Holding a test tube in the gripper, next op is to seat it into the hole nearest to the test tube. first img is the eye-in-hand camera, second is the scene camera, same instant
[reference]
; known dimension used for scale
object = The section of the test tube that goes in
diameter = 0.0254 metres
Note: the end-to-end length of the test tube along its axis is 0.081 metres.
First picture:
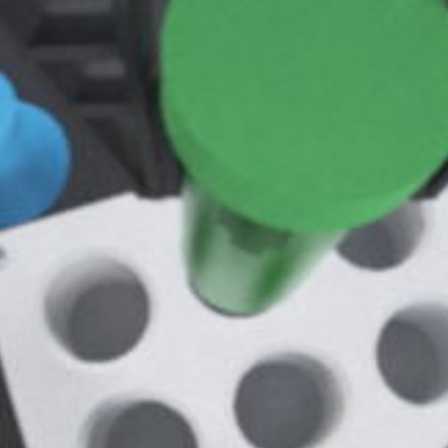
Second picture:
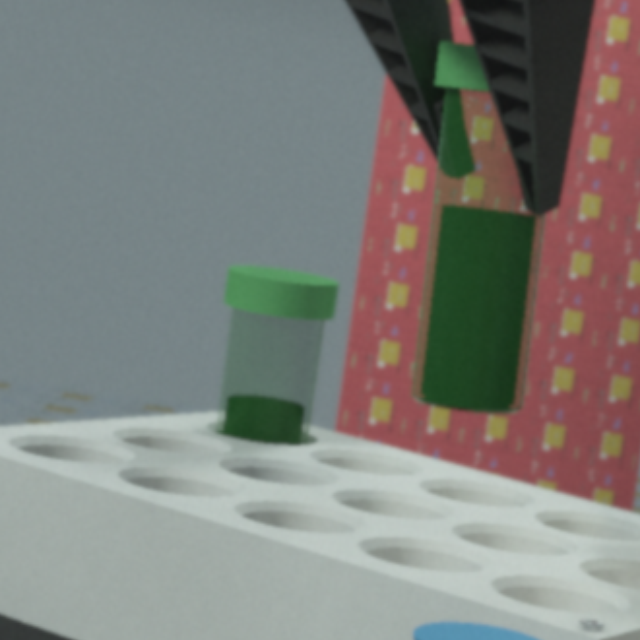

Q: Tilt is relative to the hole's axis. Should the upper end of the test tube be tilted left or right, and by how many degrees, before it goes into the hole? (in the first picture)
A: Left, 2 degrees
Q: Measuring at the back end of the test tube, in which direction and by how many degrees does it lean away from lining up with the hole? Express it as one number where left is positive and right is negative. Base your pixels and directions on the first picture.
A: -2°
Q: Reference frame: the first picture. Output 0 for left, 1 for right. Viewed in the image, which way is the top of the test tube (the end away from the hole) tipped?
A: 1
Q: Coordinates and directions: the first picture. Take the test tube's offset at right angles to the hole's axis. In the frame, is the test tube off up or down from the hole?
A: down
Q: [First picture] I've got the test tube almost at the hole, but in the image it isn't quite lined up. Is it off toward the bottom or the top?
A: bottom
